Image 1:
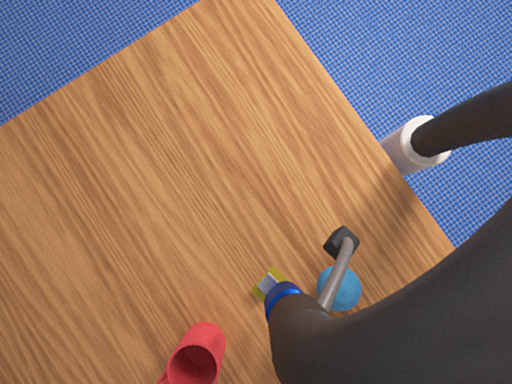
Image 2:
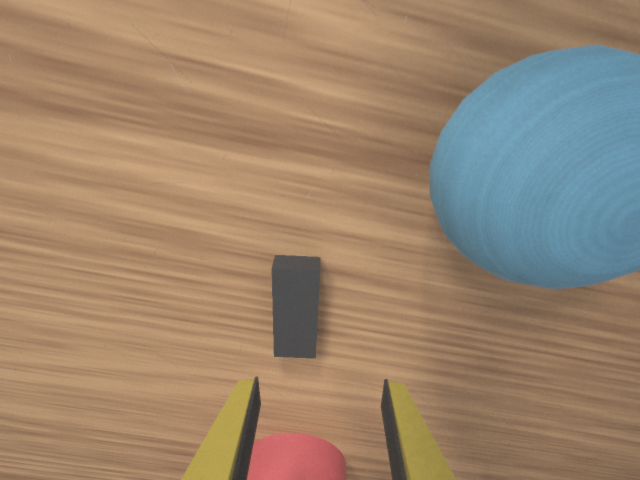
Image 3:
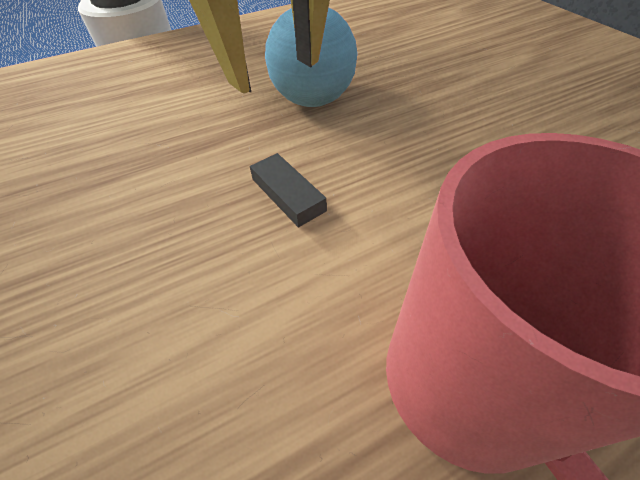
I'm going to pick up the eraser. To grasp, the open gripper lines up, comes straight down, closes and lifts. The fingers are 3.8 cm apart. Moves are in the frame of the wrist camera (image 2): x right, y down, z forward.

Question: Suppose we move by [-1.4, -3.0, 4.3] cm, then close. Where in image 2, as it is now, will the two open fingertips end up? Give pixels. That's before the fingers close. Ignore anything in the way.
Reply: [245, 278] and [332, 280]

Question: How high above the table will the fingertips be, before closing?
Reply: 1.6 cm

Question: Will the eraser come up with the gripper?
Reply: No

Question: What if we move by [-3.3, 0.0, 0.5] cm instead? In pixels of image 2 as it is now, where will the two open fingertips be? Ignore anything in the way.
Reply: [162, 383] and [279, 385]

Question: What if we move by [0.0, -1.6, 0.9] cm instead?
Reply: [264, 330] and [377, 331]
